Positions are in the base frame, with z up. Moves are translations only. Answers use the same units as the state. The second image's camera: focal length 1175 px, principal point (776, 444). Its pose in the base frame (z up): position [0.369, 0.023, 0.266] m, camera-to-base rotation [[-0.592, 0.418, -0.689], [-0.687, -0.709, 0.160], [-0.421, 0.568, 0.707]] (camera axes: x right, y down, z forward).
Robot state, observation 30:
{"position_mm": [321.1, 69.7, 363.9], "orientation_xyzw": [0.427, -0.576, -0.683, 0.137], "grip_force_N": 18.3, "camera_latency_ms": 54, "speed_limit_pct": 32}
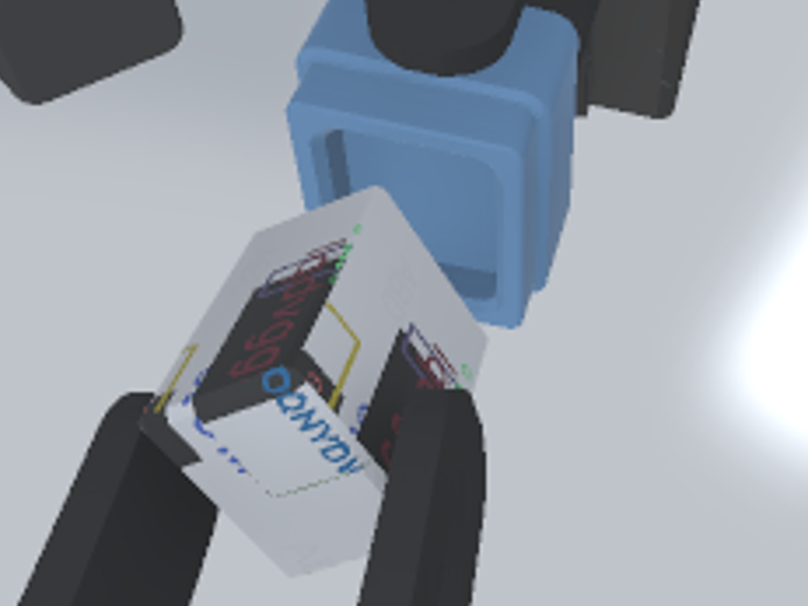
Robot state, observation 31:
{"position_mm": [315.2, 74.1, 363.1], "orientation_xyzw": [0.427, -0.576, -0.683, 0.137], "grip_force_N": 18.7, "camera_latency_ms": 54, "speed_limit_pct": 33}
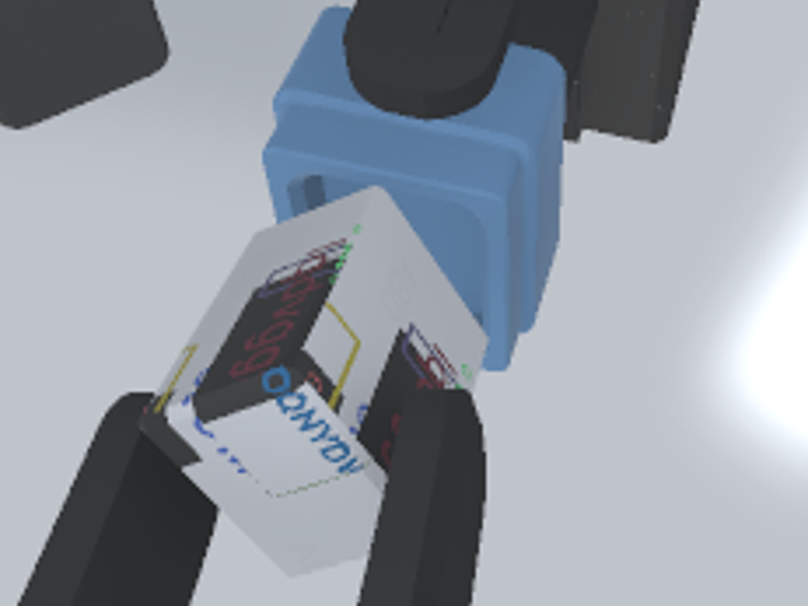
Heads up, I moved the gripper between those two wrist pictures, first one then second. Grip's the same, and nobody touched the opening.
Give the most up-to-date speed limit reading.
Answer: 33%
